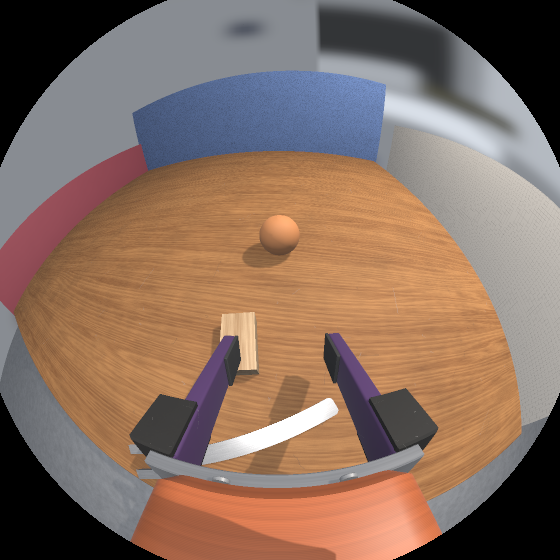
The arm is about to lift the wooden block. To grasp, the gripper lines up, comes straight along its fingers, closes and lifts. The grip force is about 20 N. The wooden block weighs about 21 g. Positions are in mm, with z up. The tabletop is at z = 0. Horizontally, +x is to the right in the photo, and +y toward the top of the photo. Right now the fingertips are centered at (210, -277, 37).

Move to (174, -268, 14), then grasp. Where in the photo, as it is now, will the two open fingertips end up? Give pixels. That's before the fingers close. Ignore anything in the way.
(208, 345) and (277, 347)

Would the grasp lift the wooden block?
Yes.

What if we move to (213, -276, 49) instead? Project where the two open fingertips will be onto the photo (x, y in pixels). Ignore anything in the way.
(241, 341) and (331, 338)

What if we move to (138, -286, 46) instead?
(153, 346) and (225, 354)
